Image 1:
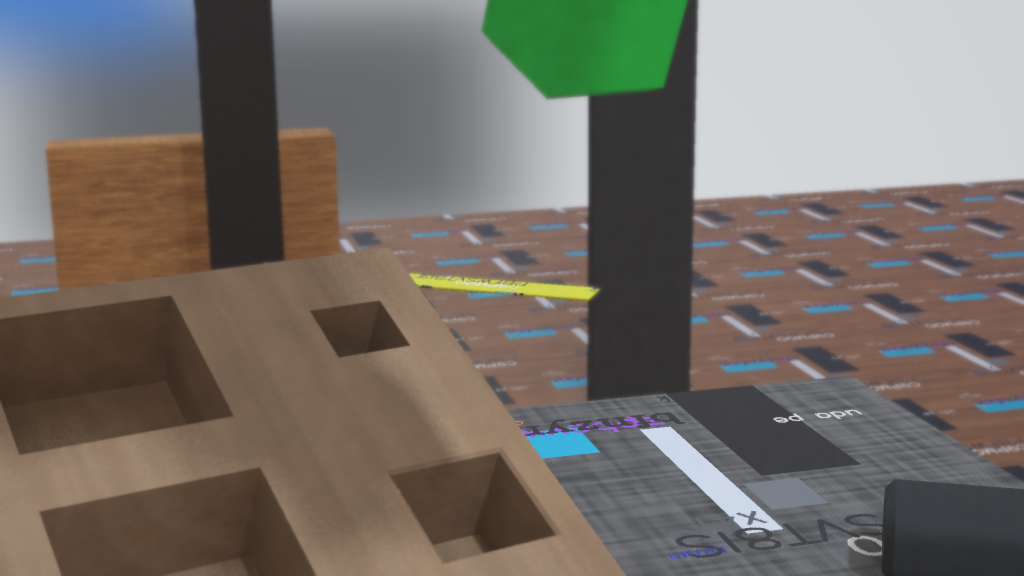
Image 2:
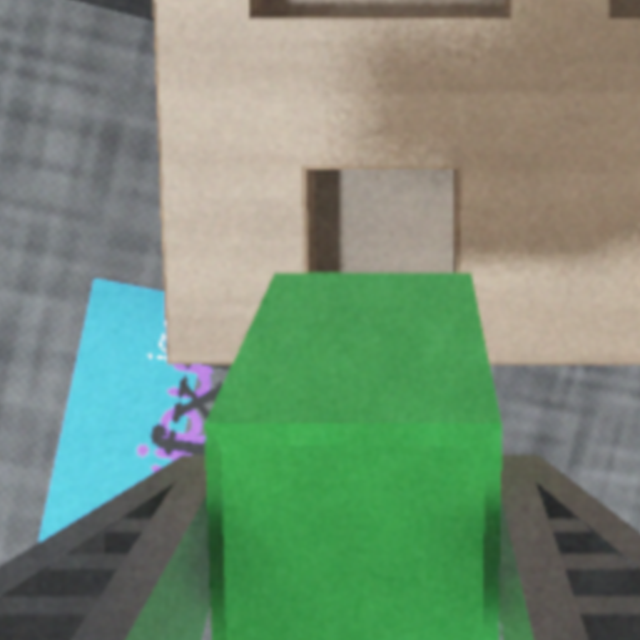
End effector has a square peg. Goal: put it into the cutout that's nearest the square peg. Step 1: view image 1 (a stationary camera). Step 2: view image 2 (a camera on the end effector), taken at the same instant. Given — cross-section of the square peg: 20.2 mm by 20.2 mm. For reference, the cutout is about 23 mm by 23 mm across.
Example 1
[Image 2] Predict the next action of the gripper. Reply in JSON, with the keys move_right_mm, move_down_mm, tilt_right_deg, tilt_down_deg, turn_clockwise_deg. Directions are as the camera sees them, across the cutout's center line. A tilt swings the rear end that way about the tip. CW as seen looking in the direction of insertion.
{"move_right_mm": -0.8, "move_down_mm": 0.8, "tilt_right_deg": 0, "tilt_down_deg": 0, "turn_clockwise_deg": 0}
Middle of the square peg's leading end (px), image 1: (569, 66)
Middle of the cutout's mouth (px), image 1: (473, 502)
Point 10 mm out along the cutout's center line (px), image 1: (482, 461)
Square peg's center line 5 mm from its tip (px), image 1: (576, 35)
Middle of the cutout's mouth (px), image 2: (381, 245)
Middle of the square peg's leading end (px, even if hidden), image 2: (373, 366)
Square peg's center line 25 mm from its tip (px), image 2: (367, 425)
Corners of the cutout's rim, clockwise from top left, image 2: (305, 170), (456, 170), (456, 318), (308, 318)
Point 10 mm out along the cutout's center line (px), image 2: (380, 255)
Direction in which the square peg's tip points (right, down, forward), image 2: [0.00, -0.25, 0.97]
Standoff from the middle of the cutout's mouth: 89 mm
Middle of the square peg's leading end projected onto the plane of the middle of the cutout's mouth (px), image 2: (387, 240)
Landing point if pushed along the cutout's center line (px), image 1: (467, 500)
